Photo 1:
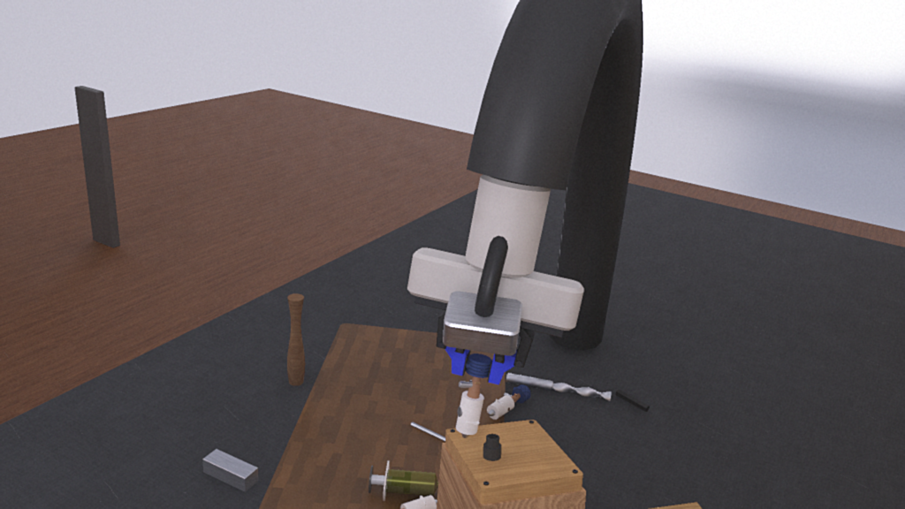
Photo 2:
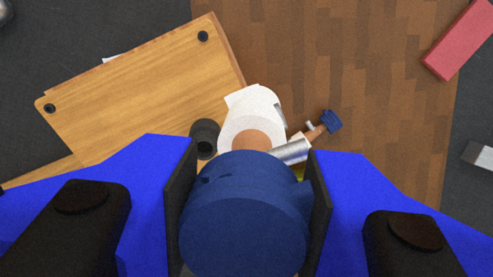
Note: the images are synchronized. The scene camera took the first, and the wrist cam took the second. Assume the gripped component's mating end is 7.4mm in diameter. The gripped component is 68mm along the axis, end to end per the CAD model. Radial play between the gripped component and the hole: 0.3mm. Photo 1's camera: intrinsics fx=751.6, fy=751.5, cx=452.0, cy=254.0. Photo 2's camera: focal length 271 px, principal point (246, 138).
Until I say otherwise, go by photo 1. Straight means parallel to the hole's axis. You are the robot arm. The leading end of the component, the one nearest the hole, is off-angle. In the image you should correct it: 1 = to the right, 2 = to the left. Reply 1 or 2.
1
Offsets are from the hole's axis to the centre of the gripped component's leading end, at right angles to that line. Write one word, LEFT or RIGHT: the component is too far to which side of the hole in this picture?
LEFT
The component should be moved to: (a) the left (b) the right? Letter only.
b
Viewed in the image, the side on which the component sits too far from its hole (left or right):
Left
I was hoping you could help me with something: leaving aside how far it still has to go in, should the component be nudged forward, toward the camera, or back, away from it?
back
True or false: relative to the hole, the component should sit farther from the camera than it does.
True
